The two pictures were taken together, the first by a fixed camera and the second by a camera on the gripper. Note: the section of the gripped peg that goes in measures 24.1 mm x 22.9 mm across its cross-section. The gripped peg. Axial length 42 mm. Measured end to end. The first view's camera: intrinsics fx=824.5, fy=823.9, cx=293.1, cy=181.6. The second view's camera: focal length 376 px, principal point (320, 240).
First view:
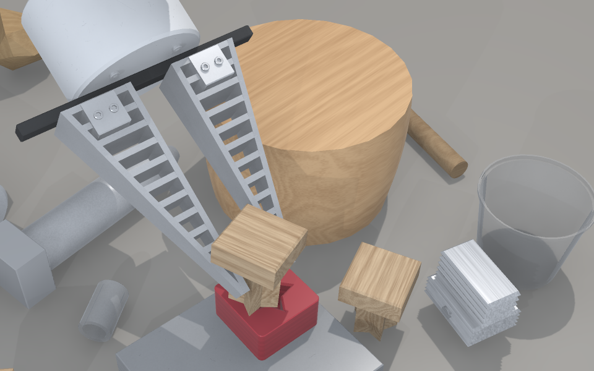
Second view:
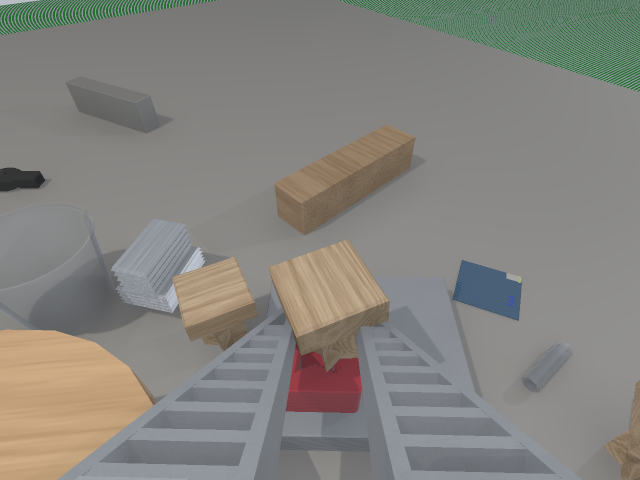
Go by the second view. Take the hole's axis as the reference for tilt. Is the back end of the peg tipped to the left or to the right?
left
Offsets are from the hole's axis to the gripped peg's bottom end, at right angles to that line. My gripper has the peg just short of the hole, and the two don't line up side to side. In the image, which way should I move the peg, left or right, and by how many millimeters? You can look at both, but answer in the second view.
Left, 7.3 mm
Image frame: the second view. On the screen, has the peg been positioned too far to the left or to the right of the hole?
It has been positioned too far to the right.
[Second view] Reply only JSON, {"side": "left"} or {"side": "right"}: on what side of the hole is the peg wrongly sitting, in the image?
{"side": "right"}
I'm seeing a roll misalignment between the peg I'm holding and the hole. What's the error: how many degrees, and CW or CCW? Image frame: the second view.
23° CCW
